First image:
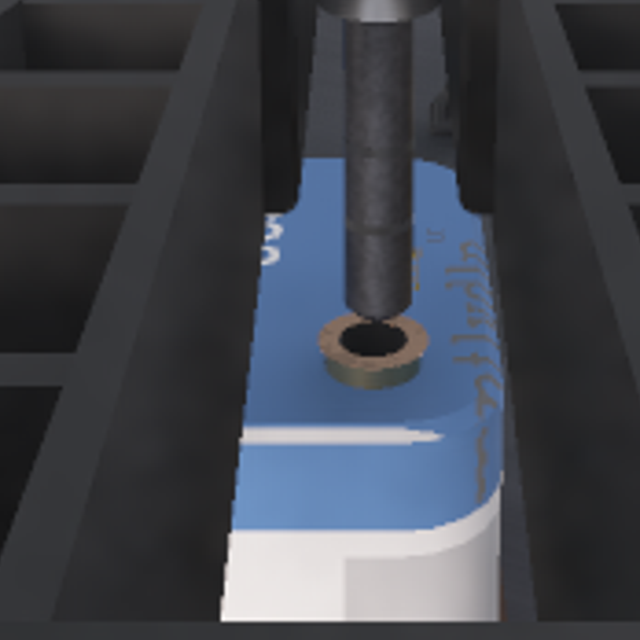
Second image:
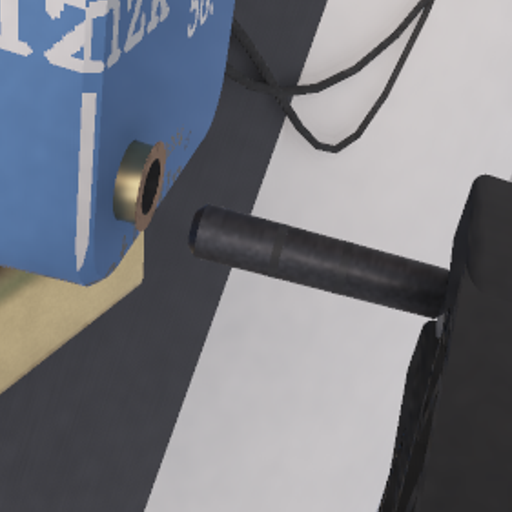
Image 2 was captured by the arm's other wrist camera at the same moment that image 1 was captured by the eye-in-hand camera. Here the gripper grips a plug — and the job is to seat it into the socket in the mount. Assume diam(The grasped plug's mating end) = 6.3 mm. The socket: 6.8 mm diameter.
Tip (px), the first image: (378, 309)
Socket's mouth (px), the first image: (373, 339)
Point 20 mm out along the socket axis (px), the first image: (373, 149)
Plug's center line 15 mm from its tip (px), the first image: (378, 160)
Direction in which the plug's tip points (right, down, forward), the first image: [0.00, 0.96, 0.27]
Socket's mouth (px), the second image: (150, 186)
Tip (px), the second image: (193, 228)
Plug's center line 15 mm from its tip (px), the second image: (326, 263)
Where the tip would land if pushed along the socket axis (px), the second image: (134, 212)
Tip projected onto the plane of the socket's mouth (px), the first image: (378, 370)
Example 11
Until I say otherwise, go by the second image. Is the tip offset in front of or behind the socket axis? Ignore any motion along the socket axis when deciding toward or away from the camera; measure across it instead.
In front
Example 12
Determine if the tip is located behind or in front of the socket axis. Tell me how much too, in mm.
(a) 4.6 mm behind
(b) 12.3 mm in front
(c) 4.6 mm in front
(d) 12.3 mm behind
c
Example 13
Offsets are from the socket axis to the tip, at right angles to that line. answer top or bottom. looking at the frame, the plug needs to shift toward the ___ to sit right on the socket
top
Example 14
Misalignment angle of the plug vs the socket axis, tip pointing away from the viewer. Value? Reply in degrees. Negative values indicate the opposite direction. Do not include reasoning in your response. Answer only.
0
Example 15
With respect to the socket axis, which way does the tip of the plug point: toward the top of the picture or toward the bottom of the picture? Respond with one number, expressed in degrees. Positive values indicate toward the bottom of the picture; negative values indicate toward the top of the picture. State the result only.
0
